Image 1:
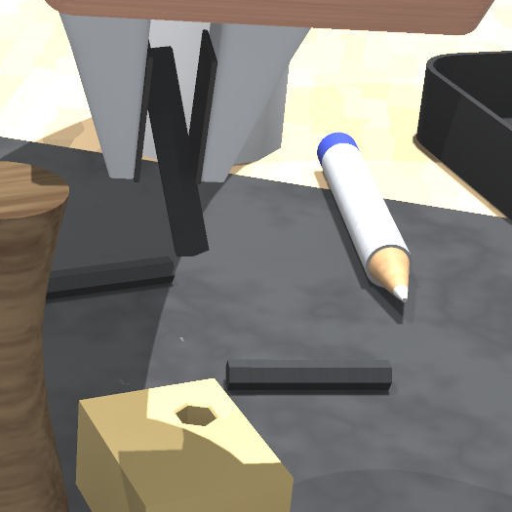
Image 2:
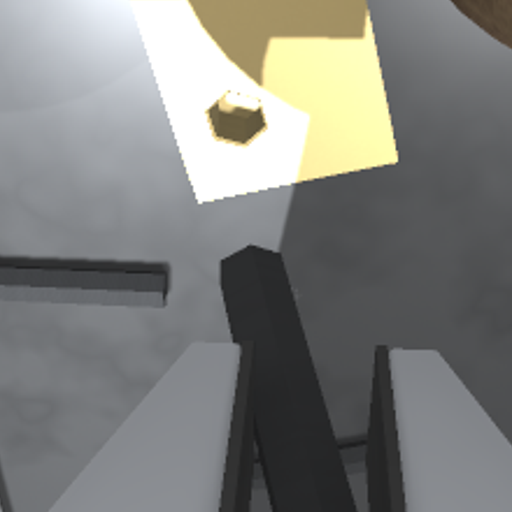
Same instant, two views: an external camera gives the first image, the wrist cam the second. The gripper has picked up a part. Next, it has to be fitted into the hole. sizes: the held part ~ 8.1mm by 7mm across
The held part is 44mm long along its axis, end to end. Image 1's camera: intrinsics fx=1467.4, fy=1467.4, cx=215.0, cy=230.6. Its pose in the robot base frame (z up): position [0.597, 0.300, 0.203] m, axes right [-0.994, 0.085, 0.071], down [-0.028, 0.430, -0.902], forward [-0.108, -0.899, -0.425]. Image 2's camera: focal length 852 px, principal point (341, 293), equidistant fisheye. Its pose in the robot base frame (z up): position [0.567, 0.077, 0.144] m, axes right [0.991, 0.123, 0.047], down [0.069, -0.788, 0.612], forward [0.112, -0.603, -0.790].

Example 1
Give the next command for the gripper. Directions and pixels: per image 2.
Tilt the part's back end 13° left and 9° closer to the camera, pivoting on its tip. Turn it 15° counterclockwise, as seen from its back end. Shift the part 4 mm left and 2 mm farther from the camera. Then slide it straight in.
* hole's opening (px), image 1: (196, 414)
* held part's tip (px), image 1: (191, 250)
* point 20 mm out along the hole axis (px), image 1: (202, 337)
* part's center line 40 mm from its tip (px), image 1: (158, 68)
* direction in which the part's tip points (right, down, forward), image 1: [0.17, 0.94, 0.29]
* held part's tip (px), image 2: (250, 269)
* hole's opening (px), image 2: (236, 119)
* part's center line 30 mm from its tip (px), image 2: (309, 497)
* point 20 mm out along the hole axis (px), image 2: (228, 183)
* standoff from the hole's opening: 42 mm
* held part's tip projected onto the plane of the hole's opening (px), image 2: (261, 110)
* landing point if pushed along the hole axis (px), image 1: (179, 418)
